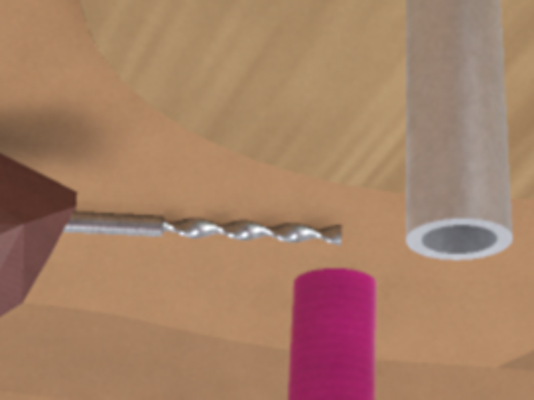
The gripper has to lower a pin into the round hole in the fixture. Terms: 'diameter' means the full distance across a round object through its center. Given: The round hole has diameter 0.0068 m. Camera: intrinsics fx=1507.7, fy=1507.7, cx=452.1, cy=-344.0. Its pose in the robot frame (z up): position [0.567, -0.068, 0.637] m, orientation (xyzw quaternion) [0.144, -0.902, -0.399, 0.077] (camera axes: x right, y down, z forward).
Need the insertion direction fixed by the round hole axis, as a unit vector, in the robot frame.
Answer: [0.00, 0.00, -1.00]
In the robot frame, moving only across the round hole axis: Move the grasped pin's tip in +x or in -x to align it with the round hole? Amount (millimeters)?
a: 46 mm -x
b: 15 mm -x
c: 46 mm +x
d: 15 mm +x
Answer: b
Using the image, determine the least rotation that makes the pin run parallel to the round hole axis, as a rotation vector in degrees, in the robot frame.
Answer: [0, 0, 0]
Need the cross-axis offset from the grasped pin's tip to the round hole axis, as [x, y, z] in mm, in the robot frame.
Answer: [-14.8, 13.7, 0.0]
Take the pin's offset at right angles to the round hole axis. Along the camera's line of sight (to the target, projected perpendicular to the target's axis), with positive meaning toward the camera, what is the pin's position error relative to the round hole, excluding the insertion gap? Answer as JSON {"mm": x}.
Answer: {"mm": 17}
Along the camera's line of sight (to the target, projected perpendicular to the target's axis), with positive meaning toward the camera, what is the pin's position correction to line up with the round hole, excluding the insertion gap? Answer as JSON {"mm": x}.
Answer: {"mm": -17}
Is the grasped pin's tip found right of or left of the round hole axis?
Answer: Left
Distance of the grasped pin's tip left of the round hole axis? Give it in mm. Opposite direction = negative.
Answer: +10
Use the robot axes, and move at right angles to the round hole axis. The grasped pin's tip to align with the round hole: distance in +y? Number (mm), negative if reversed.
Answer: +14
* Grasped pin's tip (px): (334, 283)
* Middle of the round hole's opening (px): (459, 239)
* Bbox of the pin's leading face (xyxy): [293, 267, 376, 298]
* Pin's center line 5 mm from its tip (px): (332, 353)
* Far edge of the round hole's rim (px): (458, 254)
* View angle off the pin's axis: 70°
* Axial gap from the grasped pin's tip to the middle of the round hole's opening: 10 mm
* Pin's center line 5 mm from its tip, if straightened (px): (332, 353)
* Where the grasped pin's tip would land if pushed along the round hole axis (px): (338, 156)
